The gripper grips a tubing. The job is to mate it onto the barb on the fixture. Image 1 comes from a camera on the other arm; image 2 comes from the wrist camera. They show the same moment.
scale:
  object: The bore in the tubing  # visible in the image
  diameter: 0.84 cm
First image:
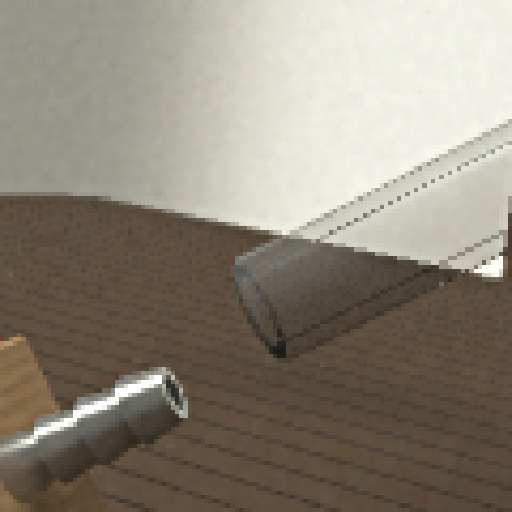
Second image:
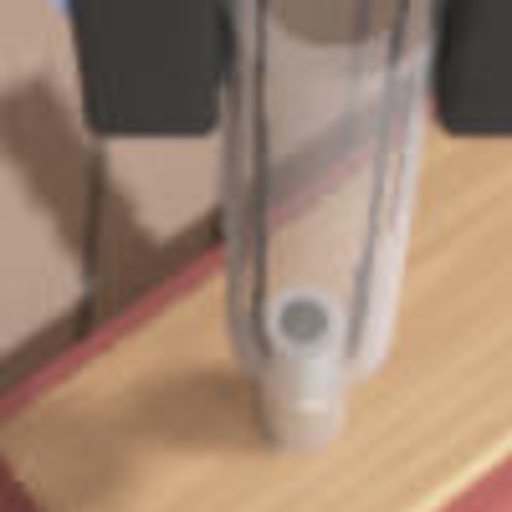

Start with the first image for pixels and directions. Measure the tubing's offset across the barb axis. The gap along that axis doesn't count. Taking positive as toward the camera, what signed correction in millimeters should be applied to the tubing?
+3 mm
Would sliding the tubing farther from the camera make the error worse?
Yes
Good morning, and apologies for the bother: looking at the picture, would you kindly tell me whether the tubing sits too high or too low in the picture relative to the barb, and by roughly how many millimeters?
Too high, by 4 mm
